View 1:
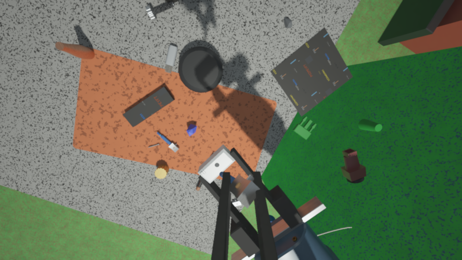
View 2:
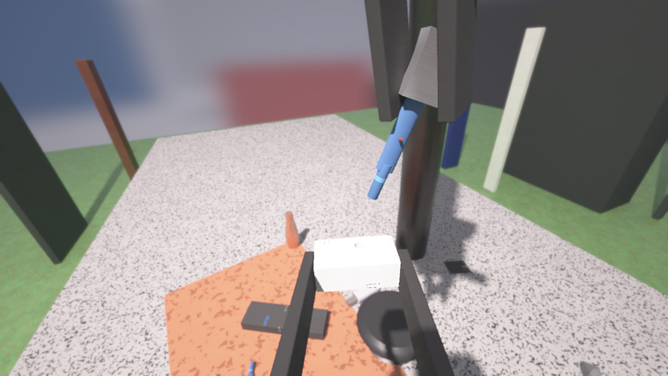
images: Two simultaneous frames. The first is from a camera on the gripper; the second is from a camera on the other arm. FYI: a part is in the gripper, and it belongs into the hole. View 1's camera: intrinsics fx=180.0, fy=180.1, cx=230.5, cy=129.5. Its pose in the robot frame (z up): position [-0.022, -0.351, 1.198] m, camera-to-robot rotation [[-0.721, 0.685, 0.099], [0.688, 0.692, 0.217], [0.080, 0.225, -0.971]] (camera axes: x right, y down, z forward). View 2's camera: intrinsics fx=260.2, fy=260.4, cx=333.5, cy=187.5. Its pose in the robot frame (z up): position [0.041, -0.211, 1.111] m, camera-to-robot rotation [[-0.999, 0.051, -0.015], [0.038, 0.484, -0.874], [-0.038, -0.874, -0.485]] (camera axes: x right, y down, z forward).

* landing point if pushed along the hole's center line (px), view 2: [371, 245]
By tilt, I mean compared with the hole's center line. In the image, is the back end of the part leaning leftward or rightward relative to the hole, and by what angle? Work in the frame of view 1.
Rightward, 14°
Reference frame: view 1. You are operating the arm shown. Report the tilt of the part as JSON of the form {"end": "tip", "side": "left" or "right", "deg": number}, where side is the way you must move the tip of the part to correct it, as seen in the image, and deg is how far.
{"end": "tip", "side": "right", "deg": 14}
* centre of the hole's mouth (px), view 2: [359, 245]
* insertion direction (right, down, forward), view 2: [0.06, 0.87, 0.49]
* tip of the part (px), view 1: [221, 173]
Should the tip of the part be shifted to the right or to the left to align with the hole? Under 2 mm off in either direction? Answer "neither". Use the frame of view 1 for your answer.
left
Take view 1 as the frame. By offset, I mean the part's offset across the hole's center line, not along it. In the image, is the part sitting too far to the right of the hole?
Yes
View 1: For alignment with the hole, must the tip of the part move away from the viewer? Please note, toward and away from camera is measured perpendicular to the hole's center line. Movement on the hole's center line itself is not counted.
yes
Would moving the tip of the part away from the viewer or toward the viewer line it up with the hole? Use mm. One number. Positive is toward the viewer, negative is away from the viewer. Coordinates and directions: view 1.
-3.1
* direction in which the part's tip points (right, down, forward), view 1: [-0.31, 0.04, 0.95]
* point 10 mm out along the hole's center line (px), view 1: [216, 169]
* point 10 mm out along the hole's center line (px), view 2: [359, 226]
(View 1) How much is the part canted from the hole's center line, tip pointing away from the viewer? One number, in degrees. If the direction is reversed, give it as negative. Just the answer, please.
16
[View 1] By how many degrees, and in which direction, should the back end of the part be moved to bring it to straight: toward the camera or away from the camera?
16°, away from the camera
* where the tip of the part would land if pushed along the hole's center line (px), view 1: [221, 162]
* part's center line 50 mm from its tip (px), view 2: [432, 62]
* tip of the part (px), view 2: [372, 197]
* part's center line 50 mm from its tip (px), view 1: [243, 190]
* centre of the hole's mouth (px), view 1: [217, 165]
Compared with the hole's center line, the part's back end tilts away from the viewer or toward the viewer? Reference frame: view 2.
away
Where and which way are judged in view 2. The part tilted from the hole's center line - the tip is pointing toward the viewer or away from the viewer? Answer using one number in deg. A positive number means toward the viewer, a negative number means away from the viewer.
4
